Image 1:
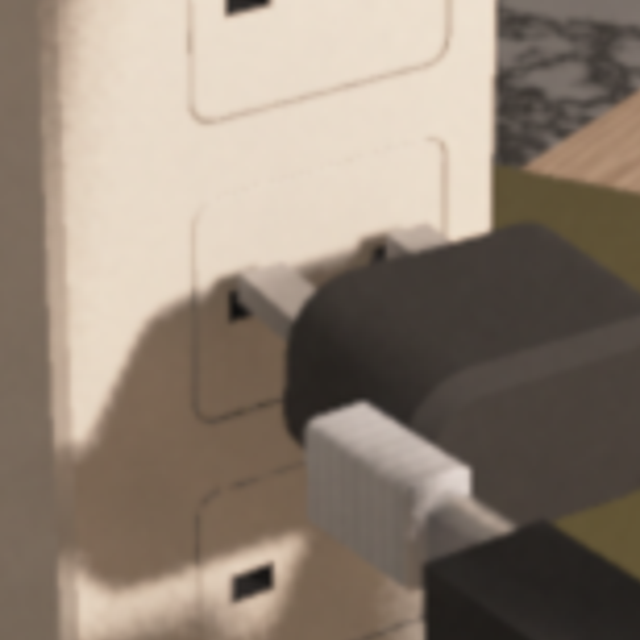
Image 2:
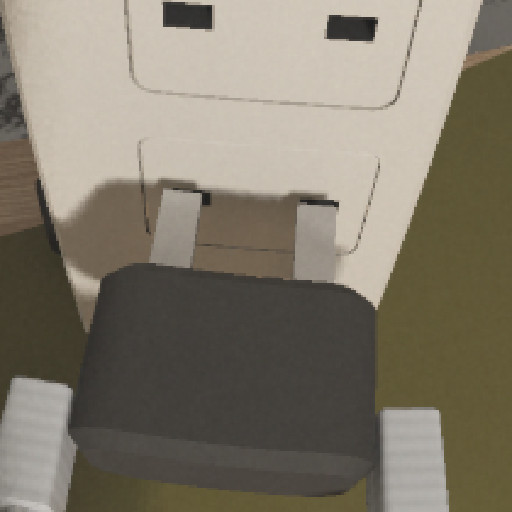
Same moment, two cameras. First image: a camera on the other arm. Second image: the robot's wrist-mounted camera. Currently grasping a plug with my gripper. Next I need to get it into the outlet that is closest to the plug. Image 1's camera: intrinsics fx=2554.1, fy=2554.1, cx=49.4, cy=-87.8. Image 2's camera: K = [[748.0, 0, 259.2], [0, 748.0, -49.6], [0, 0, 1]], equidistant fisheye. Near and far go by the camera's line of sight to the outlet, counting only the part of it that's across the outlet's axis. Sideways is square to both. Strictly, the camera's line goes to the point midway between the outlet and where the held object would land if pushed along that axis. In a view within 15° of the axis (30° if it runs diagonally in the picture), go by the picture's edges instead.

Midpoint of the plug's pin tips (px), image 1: (332, 259)
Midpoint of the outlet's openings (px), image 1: (322, 279)
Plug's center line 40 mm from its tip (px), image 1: (528, 418)
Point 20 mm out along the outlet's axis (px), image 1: (416, 343)
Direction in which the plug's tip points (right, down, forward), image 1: [-0.47, -0.34, 0.82]
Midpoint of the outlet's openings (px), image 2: (255, 202)
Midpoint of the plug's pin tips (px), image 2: (249, 203)
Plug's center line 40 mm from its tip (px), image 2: (222, 438)
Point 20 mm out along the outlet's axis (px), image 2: (246, 303)
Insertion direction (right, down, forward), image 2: [0.06, -0.58, 0.81]
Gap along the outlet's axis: 3.4 mm
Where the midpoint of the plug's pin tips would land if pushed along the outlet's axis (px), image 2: (251, 186)
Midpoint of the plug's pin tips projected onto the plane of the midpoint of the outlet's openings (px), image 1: (316, 248)

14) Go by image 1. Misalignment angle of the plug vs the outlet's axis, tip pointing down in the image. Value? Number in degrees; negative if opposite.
-3.9

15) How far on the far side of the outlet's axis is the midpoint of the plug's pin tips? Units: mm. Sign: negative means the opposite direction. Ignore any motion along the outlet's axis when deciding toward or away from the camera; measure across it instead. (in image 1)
-3.7

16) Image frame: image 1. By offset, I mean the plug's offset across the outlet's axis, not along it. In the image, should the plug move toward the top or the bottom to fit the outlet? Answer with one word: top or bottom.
bottom

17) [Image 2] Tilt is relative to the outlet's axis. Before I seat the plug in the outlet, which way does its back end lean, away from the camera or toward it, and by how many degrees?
Away from the camera, by 4.0 degrees.

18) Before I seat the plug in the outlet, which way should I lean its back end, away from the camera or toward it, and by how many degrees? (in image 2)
Toward the camera, by 4.0 degrees.
